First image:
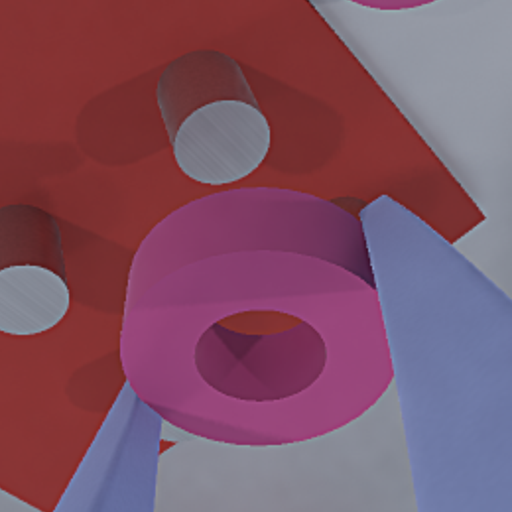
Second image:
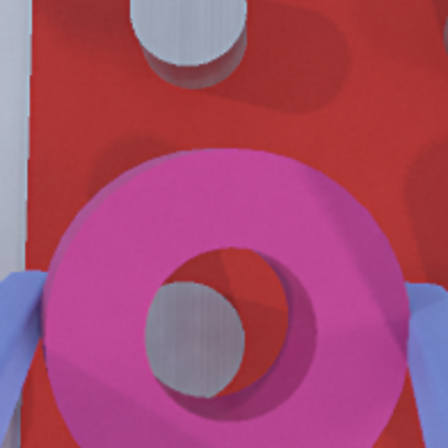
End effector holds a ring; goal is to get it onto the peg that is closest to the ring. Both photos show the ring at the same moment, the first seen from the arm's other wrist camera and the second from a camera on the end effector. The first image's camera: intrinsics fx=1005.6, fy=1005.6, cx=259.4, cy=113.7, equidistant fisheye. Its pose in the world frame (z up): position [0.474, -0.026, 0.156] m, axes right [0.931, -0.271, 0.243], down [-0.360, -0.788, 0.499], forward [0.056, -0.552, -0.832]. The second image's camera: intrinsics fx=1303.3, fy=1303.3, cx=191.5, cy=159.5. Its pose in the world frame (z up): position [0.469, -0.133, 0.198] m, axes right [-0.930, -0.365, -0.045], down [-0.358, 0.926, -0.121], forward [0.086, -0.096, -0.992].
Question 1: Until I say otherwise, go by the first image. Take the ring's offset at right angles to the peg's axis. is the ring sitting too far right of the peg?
no
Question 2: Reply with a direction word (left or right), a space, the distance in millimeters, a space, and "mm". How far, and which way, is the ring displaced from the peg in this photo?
left 3.3 mm
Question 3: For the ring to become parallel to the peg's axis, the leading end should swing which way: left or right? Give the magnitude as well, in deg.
Left, 13.1°
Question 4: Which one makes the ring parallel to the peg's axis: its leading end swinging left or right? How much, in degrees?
Left, 13.1°
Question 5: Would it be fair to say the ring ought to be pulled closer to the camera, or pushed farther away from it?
pulled
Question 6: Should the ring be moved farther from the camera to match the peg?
No
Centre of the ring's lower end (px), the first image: (259, 291)
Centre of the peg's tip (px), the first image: (222, 143)
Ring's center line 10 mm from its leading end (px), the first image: (260, 337)
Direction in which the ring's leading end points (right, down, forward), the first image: [-0.01, -0.53, 0.85]
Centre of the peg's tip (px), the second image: (183, 342)
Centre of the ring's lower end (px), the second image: (210, 317)
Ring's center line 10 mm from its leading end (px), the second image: (225, 329)
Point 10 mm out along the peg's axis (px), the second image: (180, 343)
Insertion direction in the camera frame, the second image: [0.04, 0.12, 0.99]
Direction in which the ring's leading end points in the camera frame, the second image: [-0.15, -0.01, 0.99]
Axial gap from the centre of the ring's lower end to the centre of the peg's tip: 33.7 mm
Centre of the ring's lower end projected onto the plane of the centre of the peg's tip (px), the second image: (217, 318)
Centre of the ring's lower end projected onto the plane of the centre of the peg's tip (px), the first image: (213, 171)
